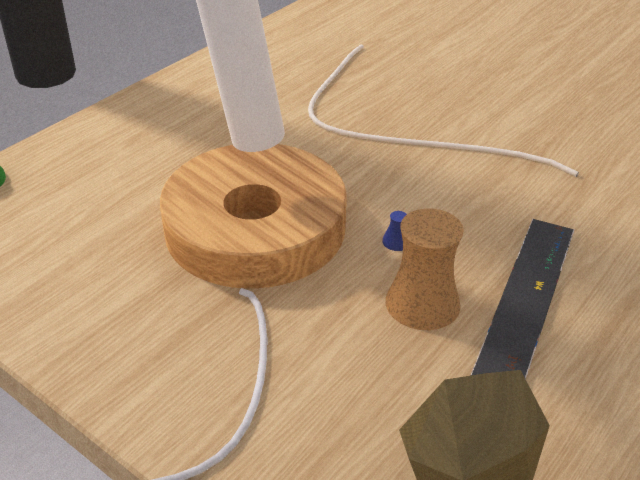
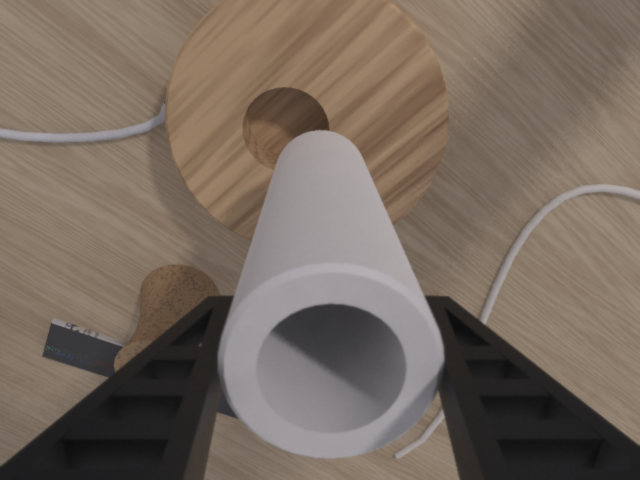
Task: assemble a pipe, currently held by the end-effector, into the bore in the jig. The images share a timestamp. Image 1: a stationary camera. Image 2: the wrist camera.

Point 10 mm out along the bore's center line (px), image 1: (251, 189)

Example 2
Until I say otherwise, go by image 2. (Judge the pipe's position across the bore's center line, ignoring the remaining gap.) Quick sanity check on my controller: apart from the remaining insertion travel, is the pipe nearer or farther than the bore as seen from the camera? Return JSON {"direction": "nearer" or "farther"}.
{"direction": "farther"}

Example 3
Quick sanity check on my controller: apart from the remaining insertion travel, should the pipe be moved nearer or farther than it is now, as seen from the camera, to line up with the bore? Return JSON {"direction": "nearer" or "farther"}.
{"direction": "nearer"}
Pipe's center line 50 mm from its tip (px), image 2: (322, 215)
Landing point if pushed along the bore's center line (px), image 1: (261, 187)
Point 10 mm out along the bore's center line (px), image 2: (284, 138)
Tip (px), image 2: (320, 176)
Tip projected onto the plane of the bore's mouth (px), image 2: (320, 142)
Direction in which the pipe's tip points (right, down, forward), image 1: [0.14, 0.76, 0.63]

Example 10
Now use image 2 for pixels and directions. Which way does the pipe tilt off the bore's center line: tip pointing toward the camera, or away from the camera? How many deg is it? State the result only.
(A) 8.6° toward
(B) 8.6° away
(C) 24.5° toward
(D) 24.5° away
B

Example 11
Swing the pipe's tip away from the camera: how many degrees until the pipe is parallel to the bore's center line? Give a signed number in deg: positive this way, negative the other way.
-8.6
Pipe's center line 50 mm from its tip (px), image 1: (242, 66)
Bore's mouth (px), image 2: (286, 131)
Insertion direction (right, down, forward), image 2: [0.00, -0.47, 0.88]
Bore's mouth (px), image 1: (252, 201)
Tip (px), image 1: (258, 136)

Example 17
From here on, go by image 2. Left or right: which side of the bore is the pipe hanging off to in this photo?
right

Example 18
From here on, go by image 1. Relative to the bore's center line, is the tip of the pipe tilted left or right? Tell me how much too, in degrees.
Right, 8.5°
